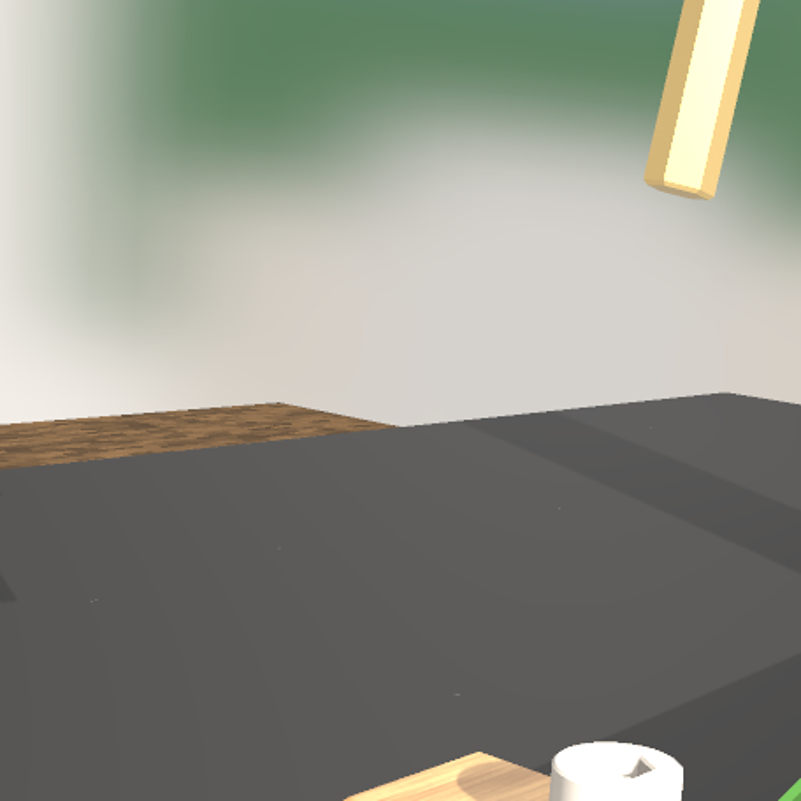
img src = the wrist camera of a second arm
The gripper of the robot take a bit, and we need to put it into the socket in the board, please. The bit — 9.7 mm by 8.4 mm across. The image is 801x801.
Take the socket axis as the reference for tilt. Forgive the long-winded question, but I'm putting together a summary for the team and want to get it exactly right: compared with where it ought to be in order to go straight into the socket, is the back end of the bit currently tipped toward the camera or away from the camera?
Away

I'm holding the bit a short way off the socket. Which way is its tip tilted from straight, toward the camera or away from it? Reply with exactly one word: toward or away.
toward

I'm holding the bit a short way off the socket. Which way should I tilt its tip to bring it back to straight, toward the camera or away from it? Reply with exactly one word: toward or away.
away

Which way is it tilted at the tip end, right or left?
left

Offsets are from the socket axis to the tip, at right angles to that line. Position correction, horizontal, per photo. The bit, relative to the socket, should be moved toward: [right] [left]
Left
